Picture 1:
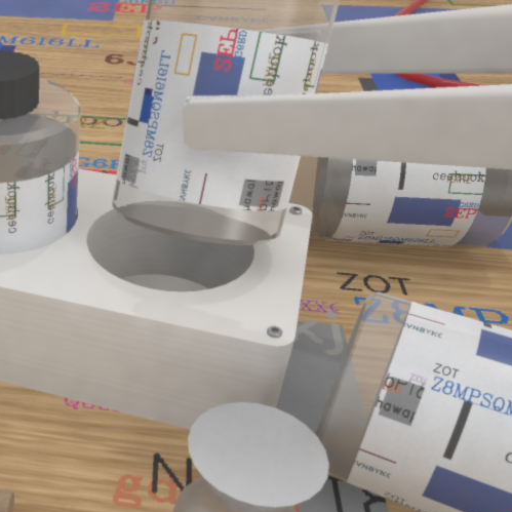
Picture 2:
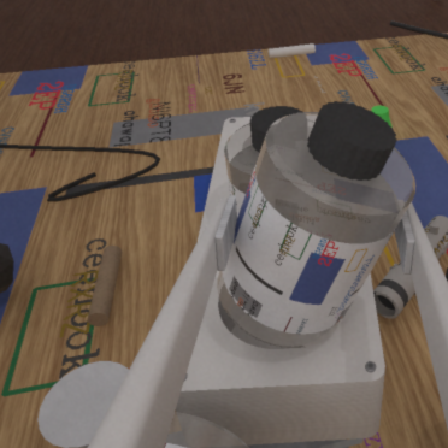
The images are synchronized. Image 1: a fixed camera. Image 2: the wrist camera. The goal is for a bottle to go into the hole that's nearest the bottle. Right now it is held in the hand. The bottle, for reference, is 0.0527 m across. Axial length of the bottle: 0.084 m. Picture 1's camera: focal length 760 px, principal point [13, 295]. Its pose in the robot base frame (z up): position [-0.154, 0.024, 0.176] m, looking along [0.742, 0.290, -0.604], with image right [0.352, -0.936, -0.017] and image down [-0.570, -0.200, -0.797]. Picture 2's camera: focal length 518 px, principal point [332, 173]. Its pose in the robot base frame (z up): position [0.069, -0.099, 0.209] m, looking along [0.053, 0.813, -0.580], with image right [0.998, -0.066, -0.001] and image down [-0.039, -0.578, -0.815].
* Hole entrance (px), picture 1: [169, 242]
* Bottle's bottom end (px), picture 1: [193, 223]
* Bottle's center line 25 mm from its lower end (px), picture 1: [210, 144]
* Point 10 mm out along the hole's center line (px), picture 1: [172, 215]
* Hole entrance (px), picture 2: [282, 295]
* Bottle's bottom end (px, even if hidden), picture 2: [281, 293]
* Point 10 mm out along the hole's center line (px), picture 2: [280, 278]
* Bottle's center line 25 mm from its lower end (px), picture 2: [300, 251]
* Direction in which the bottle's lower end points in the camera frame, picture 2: [-0.35, 0.76, 0.55]
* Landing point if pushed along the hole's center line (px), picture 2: [282, 307]
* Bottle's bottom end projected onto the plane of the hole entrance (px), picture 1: [189, 245]

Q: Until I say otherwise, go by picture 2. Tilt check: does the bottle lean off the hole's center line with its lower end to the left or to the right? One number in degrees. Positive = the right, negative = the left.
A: -20

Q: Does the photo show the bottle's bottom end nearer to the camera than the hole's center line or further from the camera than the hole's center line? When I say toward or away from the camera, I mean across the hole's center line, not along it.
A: Nearer

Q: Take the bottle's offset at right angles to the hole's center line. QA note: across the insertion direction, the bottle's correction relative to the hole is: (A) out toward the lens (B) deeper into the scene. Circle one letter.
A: B

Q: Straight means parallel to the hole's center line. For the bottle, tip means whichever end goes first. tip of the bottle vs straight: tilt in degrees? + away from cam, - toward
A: +3°

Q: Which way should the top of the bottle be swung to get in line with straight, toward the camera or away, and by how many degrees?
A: Away from the camera, 3°
